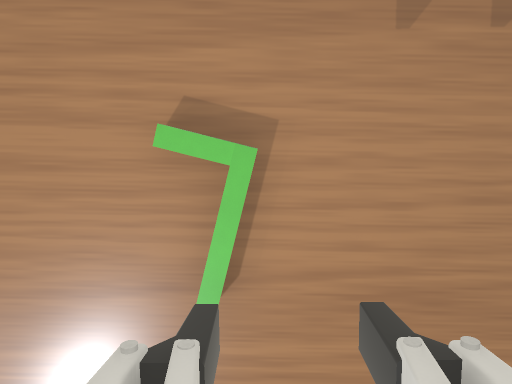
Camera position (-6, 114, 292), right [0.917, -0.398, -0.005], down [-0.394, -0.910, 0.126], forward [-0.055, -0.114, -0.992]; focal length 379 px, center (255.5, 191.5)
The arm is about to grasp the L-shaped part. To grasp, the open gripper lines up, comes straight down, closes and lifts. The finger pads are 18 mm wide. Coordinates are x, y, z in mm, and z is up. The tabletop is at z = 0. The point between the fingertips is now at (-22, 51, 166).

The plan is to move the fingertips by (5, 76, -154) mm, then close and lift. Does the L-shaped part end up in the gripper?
No.
